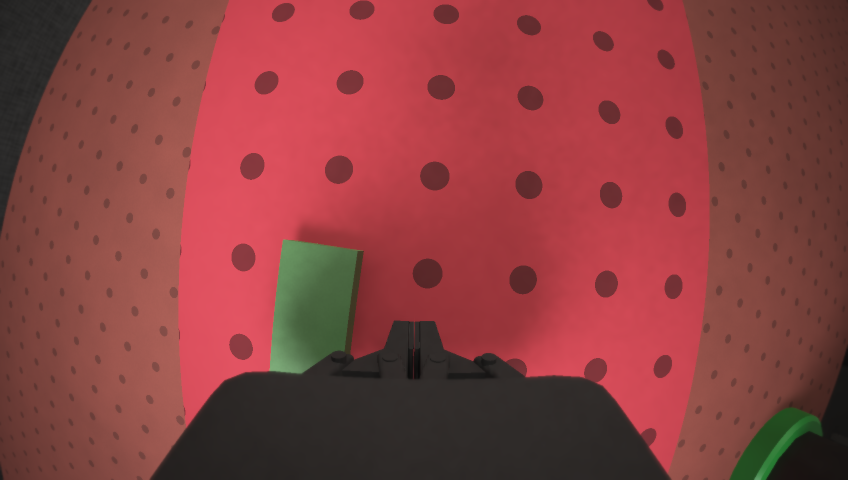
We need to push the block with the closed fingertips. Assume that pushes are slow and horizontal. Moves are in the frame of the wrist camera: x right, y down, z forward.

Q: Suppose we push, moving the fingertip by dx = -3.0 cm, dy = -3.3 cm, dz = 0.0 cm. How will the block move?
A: It slides, and turns counterclockwise by about 35° (seen from above).
